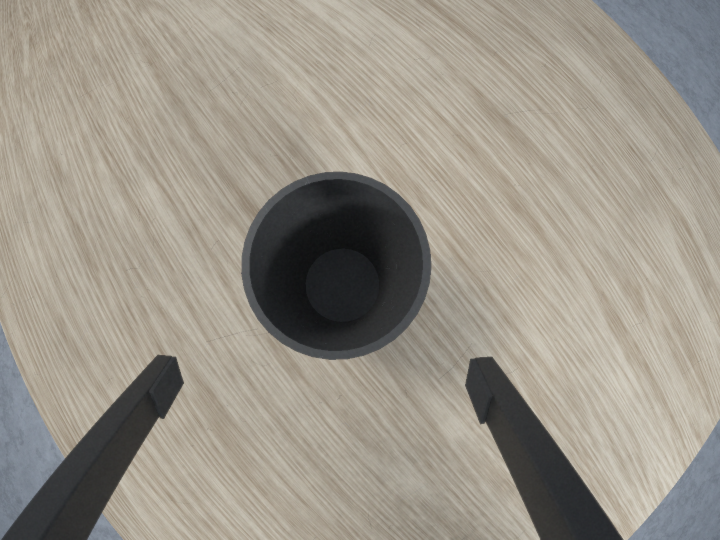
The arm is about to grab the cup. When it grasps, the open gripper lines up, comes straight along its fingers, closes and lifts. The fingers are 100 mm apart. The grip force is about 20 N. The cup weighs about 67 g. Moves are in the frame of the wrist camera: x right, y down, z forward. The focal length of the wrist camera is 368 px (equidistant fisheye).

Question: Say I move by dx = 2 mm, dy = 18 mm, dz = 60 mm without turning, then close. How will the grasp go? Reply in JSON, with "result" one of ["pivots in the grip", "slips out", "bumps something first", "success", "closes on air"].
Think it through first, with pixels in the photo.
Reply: Open fingertips: (240, 373) and (436, 373)
Their height above the table: 56 mm
Way in: clear.
Between the pads: nothing. They close 13 mm to the side of it.
Answer: {"result": "closes on air"}

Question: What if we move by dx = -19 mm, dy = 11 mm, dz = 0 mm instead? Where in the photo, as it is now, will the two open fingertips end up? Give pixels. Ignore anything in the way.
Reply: (141, 393) and (412, 405)

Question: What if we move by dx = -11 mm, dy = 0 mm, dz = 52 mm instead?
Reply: (208, 341) and (414, 343)

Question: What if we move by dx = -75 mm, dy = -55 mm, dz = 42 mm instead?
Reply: (95, 231) and (272, 223)
